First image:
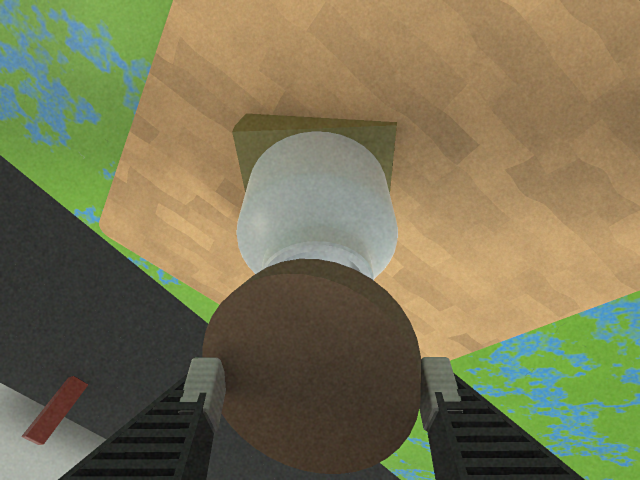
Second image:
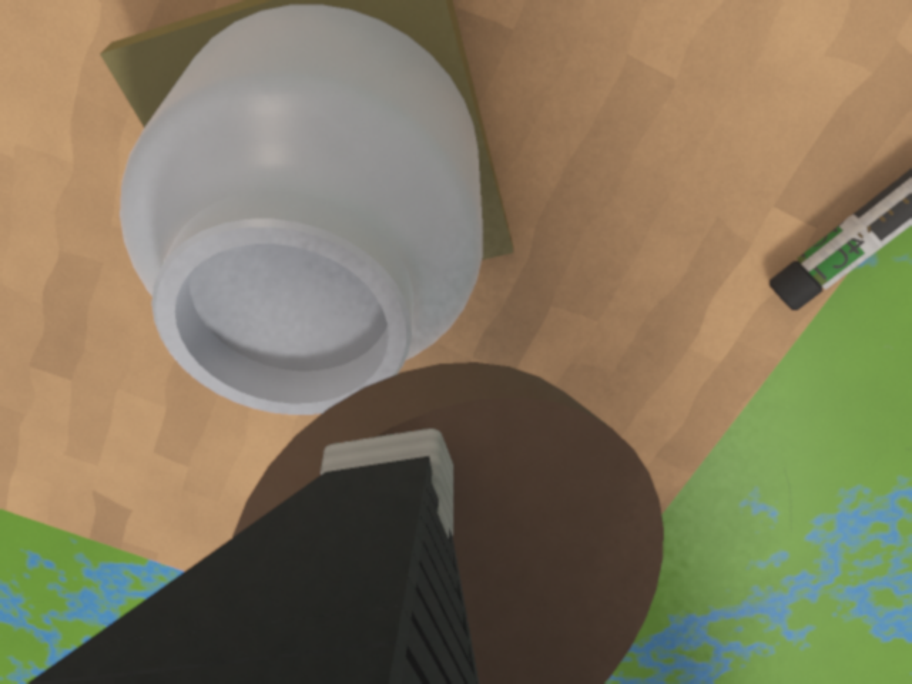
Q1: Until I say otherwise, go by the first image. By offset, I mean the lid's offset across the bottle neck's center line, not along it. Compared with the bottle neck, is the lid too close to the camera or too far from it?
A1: Too close

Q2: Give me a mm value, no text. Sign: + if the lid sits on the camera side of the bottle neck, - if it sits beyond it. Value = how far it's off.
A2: 34.0

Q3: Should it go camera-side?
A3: No.

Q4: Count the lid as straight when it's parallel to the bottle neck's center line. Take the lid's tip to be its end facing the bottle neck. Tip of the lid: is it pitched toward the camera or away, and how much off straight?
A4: Away, 26°

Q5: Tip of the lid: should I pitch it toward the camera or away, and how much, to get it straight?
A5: Toward, 26°

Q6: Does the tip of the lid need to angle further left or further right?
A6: Further left

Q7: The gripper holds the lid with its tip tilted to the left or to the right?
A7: The tip is tilted to the right.

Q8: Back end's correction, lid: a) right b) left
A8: a
